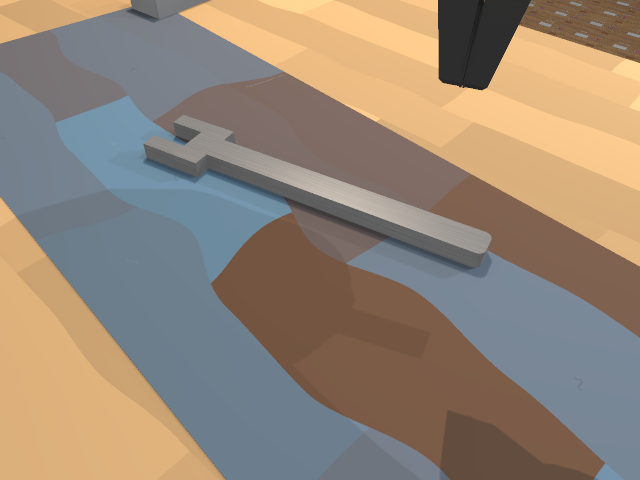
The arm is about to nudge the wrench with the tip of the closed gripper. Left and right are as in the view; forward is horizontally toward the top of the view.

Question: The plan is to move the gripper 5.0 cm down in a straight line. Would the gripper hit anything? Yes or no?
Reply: No
